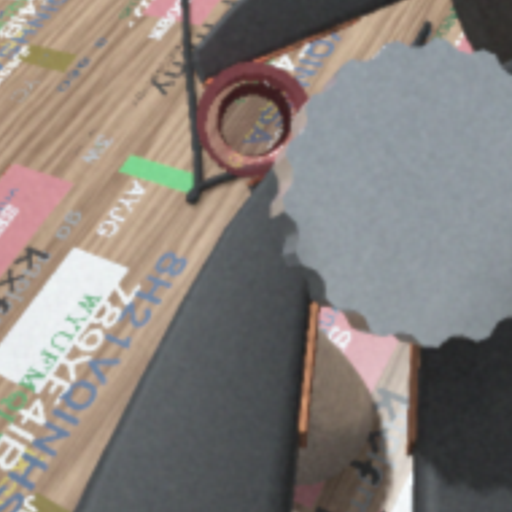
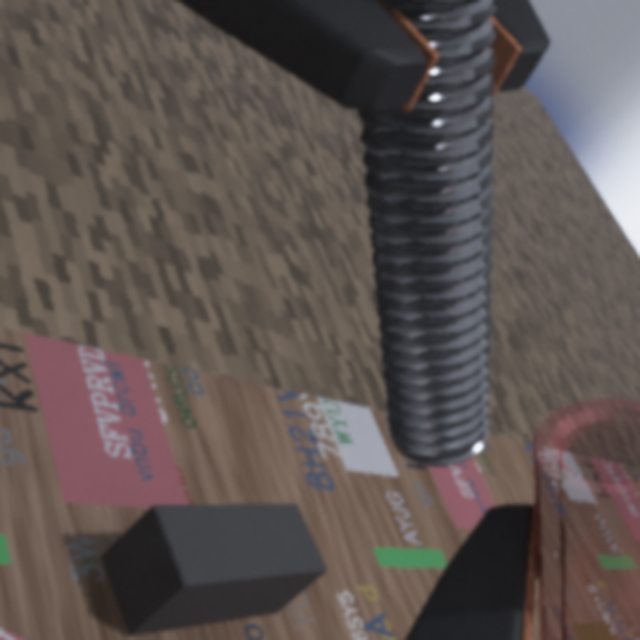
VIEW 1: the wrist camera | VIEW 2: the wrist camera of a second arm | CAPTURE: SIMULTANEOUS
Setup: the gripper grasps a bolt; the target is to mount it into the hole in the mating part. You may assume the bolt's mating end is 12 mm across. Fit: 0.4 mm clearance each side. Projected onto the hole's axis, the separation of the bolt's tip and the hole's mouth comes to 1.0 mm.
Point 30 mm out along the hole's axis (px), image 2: [618, 209]

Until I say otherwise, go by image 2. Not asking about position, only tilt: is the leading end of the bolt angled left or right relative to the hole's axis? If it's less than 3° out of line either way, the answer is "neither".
Left

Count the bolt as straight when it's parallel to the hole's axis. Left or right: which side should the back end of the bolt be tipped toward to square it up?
Left

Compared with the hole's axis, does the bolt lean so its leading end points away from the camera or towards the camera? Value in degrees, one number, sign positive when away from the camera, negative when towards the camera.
8
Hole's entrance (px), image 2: [611, 442]
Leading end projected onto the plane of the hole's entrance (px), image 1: [310, 231]
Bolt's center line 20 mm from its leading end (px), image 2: [434, 300]
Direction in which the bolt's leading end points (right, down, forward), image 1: [-0.22, 0.20, 0.95]
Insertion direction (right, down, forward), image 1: [-0.14, 0.07, 0.99]
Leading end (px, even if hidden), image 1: [310, 231]
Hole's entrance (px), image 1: [255, 119]
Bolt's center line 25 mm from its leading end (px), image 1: [338, 221]
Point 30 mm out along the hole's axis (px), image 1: [257, 112]

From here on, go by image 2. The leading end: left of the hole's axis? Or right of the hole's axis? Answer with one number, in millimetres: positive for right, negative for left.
-20.8
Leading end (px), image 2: [439, 434]
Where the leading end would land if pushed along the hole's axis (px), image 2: [440, 440]

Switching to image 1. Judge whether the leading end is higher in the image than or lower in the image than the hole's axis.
Lower

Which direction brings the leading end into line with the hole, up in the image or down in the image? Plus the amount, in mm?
18.6 mm up
